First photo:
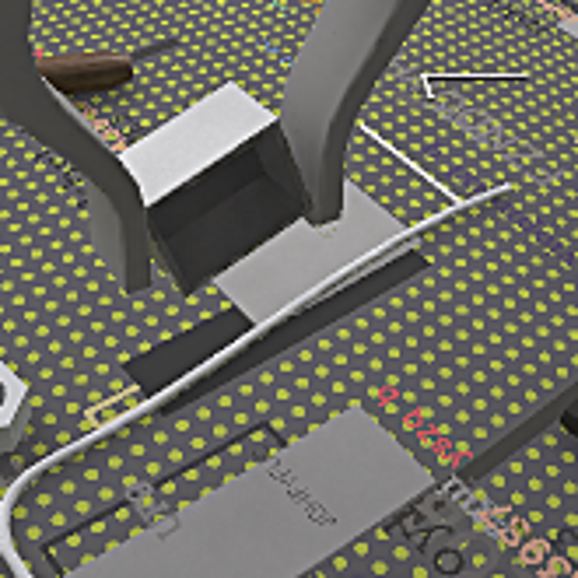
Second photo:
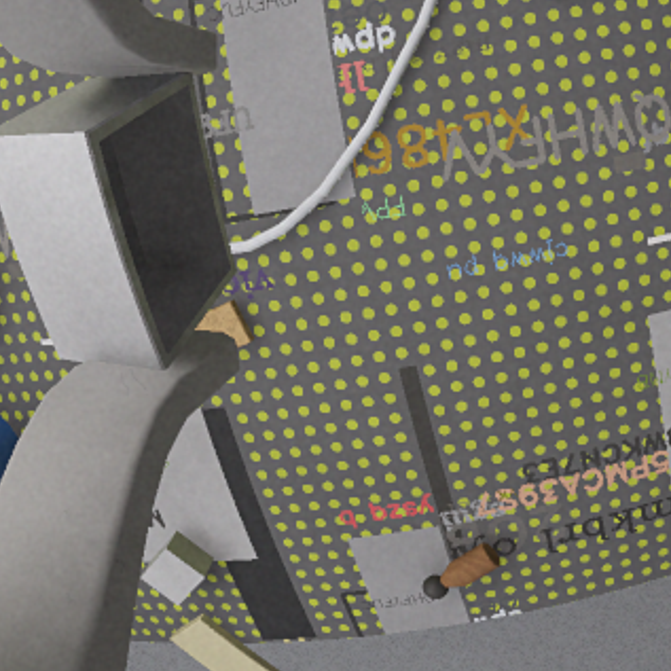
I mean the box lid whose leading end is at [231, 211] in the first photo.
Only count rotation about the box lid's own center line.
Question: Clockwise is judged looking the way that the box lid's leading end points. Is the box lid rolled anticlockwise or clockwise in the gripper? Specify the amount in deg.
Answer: Clockwise, 19°
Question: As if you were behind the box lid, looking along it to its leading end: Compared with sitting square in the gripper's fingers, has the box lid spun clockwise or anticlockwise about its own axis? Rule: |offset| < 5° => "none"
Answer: Clockwise
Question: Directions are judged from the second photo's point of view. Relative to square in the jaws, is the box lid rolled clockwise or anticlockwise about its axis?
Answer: Anticlockwise
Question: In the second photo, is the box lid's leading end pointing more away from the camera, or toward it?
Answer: Toward
